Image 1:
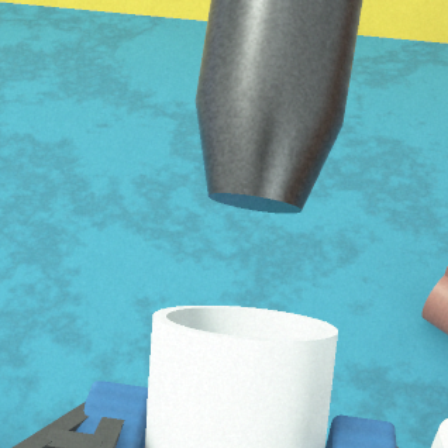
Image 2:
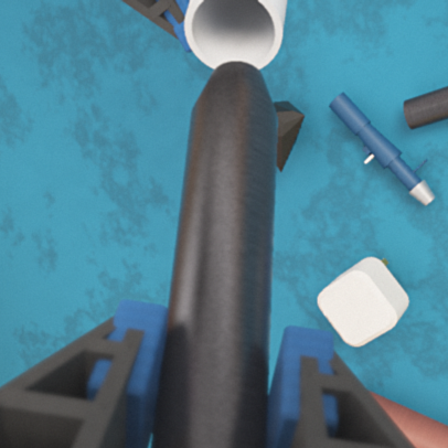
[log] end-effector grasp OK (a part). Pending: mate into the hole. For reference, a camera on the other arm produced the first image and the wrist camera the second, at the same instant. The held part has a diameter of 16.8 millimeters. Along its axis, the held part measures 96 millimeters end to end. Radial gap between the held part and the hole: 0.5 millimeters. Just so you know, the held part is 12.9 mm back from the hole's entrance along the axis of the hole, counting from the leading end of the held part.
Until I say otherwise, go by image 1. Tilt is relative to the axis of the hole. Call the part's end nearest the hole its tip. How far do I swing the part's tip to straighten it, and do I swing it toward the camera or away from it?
10°, away from the camera
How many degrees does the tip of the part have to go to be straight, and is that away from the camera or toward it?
10°, away from the camera
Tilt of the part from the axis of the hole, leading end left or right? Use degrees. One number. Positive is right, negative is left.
-4
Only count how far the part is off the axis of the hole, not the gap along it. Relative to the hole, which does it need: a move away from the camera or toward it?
toward
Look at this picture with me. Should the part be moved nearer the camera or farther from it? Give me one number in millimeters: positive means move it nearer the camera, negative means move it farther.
+3.6 mm
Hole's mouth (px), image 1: (245, 321)
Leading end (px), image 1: (254, 203)
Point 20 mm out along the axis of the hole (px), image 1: (262, 137)
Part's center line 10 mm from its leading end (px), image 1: (268, 115)
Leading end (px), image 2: (237, 80)
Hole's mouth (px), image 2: (233, 31)
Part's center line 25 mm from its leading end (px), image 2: (229, 184)
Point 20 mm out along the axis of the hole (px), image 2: (219, 91)
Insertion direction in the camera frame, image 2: [0.12, -0.79, 0.59]
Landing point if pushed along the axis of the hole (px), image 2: (244, 43)
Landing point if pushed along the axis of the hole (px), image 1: (244, 316)
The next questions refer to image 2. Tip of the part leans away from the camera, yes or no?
No
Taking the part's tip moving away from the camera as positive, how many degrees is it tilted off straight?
-9°
